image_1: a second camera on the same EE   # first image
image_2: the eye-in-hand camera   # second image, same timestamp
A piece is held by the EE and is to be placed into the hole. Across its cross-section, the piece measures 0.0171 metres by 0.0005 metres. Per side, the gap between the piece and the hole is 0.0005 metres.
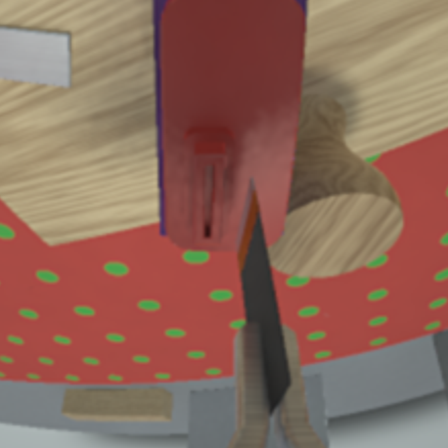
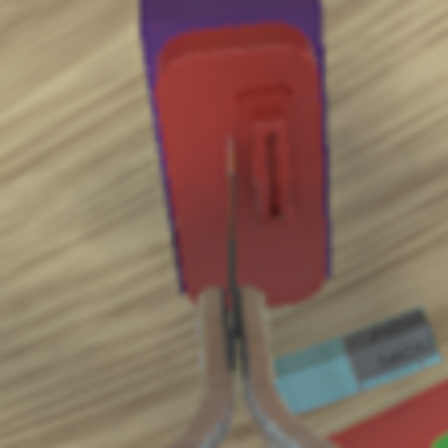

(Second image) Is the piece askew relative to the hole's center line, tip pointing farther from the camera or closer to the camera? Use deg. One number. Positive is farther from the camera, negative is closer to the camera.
3

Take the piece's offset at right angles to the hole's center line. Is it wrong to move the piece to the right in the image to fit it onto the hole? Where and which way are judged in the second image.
No

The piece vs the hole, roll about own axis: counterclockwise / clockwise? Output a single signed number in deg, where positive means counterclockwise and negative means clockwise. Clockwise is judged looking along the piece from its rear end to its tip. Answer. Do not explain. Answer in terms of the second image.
-6

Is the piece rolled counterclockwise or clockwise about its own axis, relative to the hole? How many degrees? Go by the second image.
Clockwise, 6°

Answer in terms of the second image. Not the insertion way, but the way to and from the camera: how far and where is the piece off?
1.5 mm too close to the camera

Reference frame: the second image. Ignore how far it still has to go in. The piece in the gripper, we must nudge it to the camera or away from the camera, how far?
Away from the camera, 1.5 mm.
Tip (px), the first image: (244,211)
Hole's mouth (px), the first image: (208,204)
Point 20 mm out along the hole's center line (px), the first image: (210,276)
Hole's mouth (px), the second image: (272,178)
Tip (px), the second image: (229,178)
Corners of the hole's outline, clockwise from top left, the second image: (264,134), (274,133), (280,218), (271,219)
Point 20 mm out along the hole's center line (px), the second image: (284,261)
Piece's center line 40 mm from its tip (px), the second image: (233,356)
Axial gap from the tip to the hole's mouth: 0.6 mm
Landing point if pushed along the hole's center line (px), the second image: (229,176)
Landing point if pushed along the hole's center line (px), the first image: (243,209)

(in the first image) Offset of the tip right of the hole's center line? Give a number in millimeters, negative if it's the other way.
6.8
